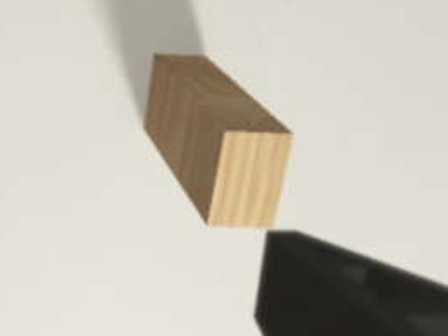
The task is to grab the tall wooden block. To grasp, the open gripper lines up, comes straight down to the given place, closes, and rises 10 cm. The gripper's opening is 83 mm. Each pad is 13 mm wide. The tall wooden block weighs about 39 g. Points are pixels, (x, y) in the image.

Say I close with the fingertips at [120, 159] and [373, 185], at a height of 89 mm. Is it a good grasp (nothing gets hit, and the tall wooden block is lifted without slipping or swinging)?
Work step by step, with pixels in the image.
Way in: clear.
The fingers overlap it by 6 mm from their tips.
Width at the pads: 22 mm
Once gripped, the pads press on it head-on.
Weight: about 39 g
Center of mass: [206, 130], 1 mm horizontally from the middle of where it's gripped
The pads can hold that.
Answer: Yes.
